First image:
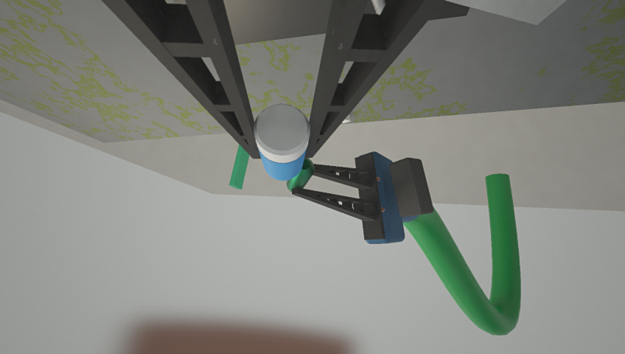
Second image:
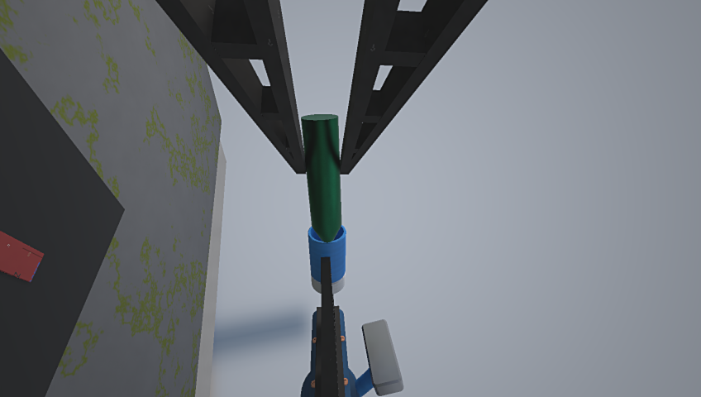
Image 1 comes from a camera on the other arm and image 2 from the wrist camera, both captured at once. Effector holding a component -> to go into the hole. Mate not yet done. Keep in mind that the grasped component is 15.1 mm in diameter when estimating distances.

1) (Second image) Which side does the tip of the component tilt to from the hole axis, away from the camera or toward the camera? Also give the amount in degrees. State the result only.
Toward, 2 deg
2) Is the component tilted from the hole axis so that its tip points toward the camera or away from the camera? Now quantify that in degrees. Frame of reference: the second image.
Toward, 2 deg
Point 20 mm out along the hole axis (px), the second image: (326, 200)
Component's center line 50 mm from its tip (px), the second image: (321, 141)
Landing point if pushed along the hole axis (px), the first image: (304, 161)
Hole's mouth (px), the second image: (327, 231)
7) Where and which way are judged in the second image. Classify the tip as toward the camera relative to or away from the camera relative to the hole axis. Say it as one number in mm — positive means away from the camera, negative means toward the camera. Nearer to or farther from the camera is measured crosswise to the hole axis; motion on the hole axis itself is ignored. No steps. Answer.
-12
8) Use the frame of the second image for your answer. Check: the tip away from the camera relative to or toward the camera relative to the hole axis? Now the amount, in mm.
Toward, 12 mm
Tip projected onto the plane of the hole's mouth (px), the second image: (327, 244)
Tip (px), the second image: (327, 238)
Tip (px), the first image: (304, 164)
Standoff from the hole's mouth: 4 mm
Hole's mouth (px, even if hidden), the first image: (283, 161)
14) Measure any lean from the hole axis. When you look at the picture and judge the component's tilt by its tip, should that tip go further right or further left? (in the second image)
The tip should go further left.
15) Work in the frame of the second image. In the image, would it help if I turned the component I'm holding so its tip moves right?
No
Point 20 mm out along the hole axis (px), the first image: (283, 171)
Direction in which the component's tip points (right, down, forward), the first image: [0.14, -0.21, -0.97]
